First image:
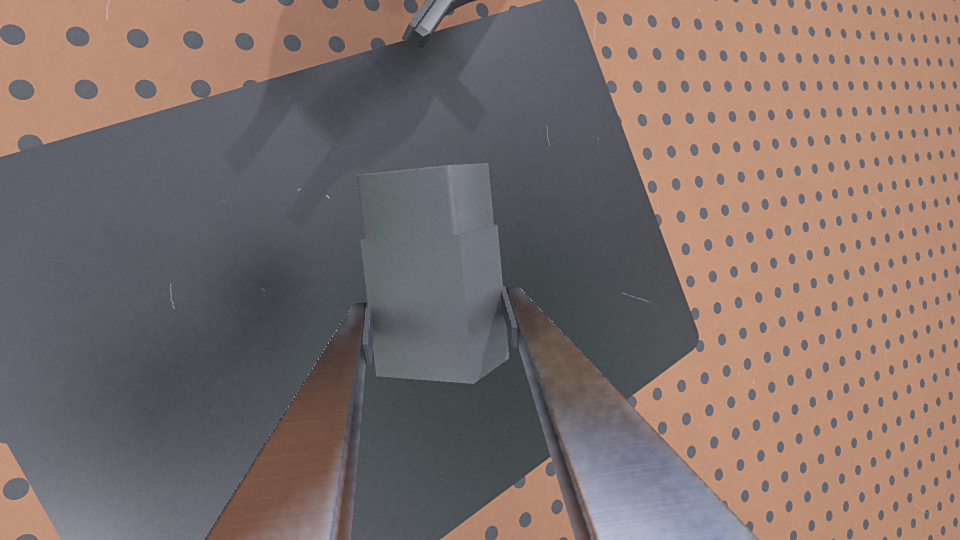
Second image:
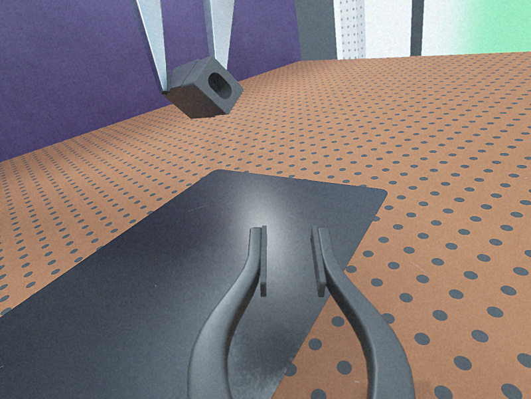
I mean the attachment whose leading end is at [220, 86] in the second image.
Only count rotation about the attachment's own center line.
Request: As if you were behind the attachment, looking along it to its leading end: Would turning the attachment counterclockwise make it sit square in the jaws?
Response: No
